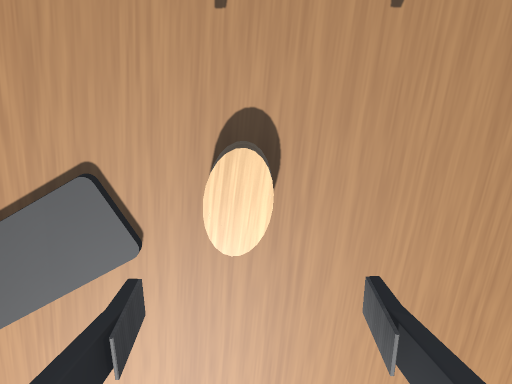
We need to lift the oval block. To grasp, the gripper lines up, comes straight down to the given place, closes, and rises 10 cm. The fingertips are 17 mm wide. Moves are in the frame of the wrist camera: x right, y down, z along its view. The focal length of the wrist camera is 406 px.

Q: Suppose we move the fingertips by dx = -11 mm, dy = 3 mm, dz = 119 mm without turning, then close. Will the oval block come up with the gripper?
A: No
